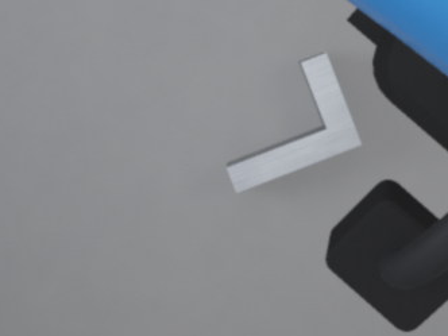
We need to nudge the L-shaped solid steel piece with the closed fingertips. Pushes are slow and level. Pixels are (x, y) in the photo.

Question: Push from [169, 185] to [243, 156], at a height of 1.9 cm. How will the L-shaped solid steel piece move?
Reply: It slides along with almost no turn.
